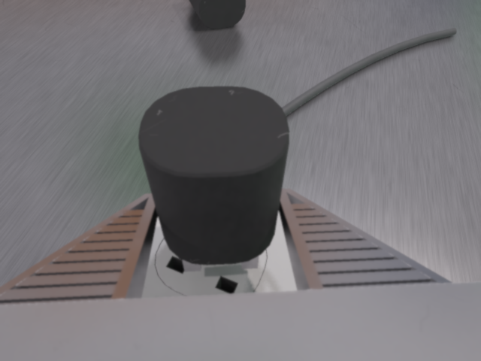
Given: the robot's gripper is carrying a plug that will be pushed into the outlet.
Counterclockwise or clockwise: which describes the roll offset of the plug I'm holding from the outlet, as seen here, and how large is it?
Counterclockwise, 26°.
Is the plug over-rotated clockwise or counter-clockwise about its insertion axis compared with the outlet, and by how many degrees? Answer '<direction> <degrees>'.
counter-clockwise 26
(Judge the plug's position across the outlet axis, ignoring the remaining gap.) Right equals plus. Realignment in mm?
-3.7 mm
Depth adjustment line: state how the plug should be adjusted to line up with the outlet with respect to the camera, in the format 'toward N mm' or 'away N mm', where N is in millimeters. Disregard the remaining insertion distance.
toward 1.8 mm
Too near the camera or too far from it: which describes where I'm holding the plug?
Too far from it.
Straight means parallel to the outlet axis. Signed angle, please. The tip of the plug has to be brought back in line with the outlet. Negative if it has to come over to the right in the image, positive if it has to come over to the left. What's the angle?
2°
